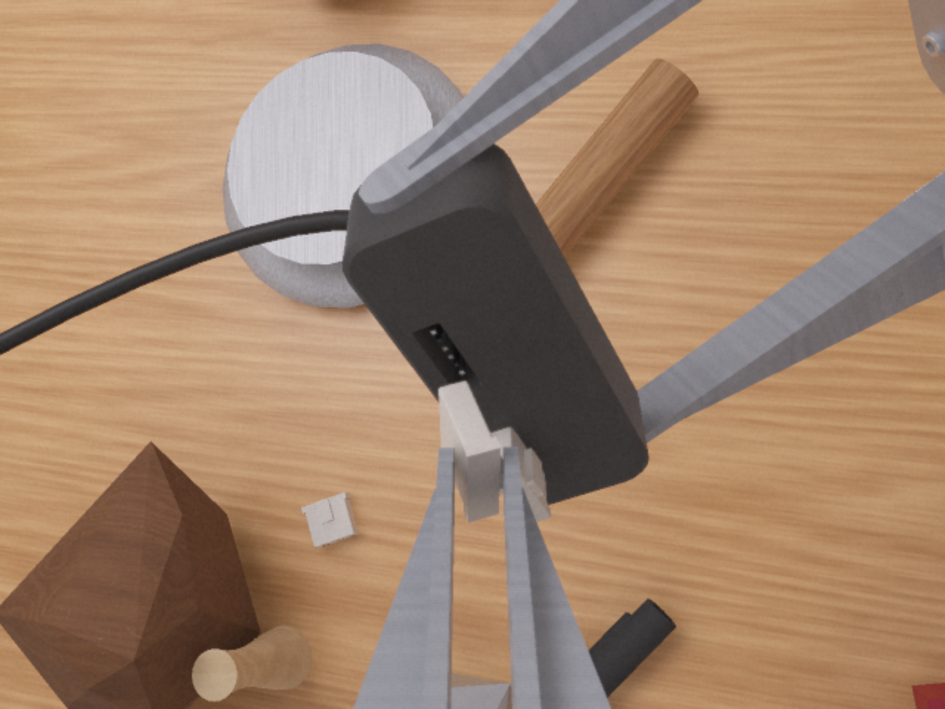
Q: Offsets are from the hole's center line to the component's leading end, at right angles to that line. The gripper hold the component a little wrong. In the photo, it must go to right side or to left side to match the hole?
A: Left side
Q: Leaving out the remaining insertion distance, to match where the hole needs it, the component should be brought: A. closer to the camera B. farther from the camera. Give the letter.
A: A
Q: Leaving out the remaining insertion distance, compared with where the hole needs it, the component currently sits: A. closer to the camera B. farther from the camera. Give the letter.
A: B
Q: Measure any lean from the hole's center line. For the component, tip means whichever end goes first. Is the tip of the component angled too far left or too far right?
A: Too far left
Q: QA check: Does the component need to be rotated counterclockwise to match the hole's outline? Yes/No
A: Yes
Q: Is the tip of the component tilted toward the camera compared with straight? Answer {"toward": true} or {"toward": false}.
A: {"toward": true}
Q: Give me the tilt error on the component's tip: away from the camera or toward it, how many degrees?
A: Toward the camera, 3°
